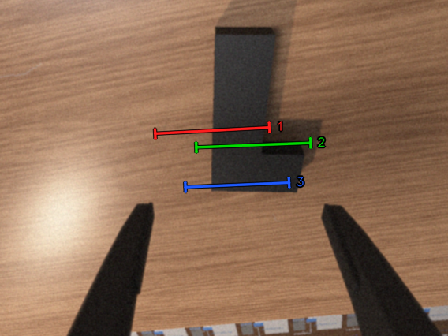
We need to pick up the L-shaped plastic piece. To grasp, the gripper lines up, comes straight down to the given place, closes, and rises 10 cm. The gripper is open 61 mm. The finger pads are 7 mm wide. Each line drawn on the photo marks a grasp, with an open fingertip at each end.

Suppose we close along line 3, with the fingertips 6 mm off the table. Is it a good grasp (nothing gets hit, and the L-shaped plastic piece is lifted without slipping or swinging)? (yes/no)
no
